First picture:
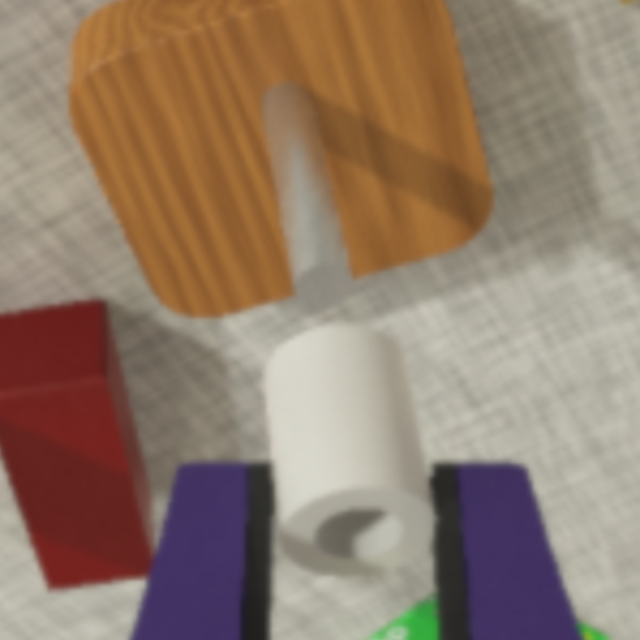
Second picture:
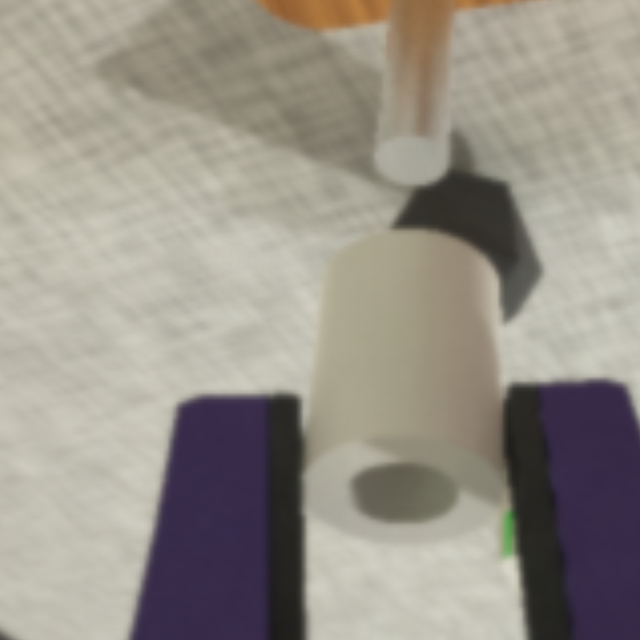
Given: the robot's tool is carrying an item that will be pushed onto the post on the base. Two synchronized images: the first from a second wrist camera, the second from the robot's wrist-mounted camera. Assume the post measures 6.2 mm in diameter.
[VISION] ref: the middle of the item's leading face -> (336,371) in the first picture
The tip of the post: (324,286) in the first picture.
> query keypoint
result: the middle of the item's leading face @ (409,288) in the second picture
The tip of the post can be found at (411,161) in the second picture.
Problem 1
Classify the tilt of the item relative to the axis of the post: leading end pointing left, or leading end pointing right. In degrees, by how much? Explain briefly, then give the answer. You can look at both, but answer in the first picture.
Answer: Leading end at (336,371)
10 mm back along its center line: (347,454)
If it were straight, that would be at (351,448)
The difference has a component of 4.9 px left
At about 11.08 px/mm, that's 4.9 / 11.08 = 0.4 mm
Its rear end leans asin(0.4 / 10) = 2° that way, so its leading end points right
Final answer: 2 deg right
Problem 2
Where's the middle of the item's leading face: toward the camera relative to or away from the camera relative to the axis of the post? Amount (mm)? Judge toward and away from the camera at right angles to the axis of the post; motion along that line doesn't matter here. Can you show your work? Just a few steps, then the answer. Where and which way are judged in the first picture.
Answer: The first picture: leading end at (336,371), post at (324,286)
The second picture: leading end at (409,288), post at (411,161)
Let g be the gap along the axis, d the offset away from the first picture's camera, and s the offset to the right in the first picture
s ≈ -0.5 mm
In the first picture it looks 8.1 mm out along the axis: 0.66 g + 0.75 d = 8.1
In the second picture it looks 9.8 mm out along the axis: 0.74 g - 0.67 d + 0.12 s = 9.8
Solving: g = 12.9 mm, d = -0.5 mm
Final answer: 0.5 mm toward
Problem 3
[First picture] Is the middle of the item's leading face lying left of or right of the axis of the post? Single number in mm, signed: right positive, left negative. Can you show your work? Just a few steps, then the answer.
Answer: Leading end at (336,371), post at (324,286)
Gap along the axis ≈ 12.9 mm
Pushed straight on, it lands at (318,284)
Its miss has a component of 5.1 px left
Scale that way ≈ 9.84 px/mm
Offset = 5.1 / 9.84 = 0.5 mm
Final answer: -0.5
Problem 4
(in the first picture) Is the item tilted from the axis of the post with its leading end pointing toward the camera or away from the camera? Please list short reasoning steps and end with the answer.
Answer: Leading end at (336,371)
10 mm back along its center line: (347,454)
If it were straight, that would be at (351,448)
The difference has a component of 5.8 px away from the camera
At about 7.39 px/mm, that's 5.8 / 7.39 = 0.8 mm
Its rear end leans asin(0.8 / 10) = 5° that way, so its leading end points toward the camera
Final answer: Toward
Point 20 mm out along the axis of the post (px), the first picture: (353,427)
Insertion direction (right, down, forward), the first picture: [-0.13, -0.77, 0.63]
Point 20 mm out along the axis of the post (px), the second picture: (396,361)
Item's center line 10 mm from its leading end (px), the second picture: (406,392)
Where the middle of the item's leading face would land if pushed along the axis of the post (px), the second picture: (418,165)
